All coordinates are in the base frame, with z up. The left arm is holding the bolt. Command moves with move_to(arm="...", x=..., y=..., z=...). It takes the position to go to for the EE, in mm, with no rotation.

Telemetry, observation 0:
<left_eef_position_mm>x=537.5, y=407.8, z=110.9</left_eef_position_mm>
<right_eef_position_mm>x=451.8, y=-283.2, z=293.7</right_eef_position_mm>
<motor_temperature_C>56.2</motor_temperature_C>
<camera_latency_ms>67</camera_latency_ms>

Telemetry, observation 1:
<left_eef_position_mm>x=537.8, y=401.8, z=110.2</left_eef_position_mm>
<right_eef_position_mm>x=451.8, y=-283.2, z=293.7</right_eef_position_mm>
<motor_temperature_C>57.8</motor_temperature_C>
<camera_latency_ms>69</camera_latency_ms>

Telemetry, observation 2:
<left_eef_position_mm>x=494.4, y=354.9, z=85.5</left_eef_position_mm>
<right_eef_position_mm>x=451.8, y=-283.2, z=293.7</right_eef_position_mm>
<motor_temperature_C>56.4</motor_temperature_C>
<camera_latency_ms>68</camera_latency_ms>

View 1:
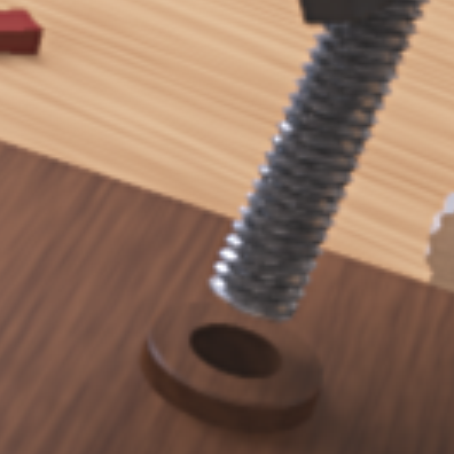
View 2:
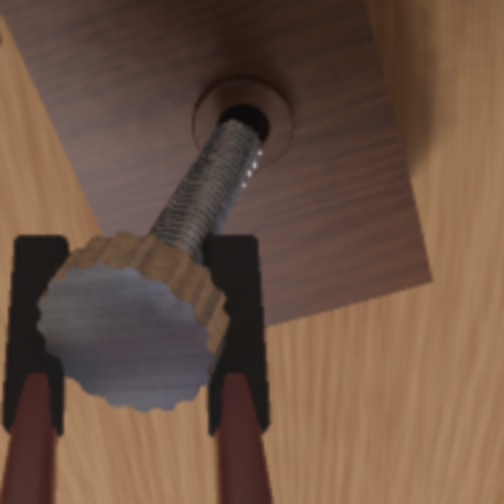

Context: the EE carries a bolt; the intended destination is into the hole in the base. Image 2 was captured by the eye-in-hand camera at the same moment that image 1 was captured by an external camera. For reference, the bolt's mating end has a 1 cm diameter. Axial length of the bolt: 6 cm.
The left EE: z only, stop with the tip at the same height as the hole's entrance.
move_to(arm="left", x=494.4, y=354.9, z=80.1)
